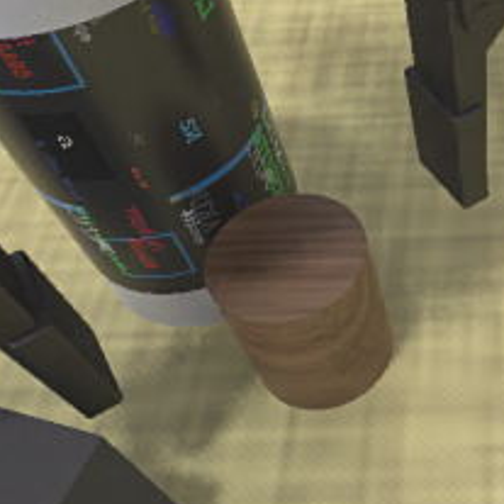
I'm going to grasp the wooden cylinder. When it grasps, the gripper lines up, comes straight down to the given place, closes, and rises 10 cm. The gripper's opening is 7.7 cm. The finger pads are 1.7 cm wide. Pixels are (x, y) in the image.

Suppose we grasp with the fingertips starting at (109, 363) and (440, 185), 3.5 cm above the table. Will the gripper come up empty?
No
